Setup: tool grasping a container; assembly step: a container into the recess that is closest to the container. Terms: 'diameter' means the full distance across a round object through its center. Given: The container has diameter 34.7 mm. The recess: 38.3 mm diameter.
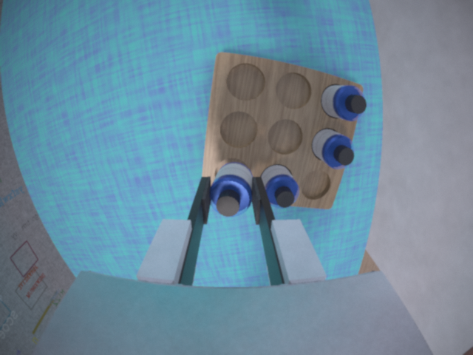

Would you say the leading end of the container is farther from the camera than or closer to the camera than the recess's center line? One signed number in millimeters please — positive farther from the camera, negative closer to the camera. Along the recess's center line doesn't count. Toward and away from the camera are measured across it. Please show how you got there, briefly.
Leading end at x=235, y=178, recess at x=232, y=174
Gap along the axis ≈ 26.9 mm
Pushed straight in, it lands at x=234, y=169
Its miss has a component of 5.9 px closer to the camera
Scale that way ≈ 0.86 px/mm
Offset = 5.9 / 0.86 = 6.9 mm
So: -6.9

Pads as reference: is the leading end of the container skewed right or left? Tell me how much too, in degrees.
7 degrees right

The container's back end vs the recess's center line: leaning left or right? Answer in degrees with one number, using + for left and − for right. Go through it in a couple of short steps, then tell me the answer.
Leading end at x=235, y=178
50 mm back along its center line: x=228, y=203
If it were straight, that would be at x=236, y=204
The difference has a component of 7.7 px left
At about 1.34 px/mm, that's 7.7 / 1.34 = 5.7 mm
Its back end leans asin(5.7 / 50) = 7° that way, so its leading end points right
So: +7

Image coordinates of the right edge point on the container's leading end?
x=251, y=178

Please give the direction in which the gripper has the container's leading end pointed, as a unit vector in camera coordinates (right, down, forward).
[0.09, -0.37, 0.92]

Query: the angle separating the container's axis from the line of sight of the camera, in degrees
23
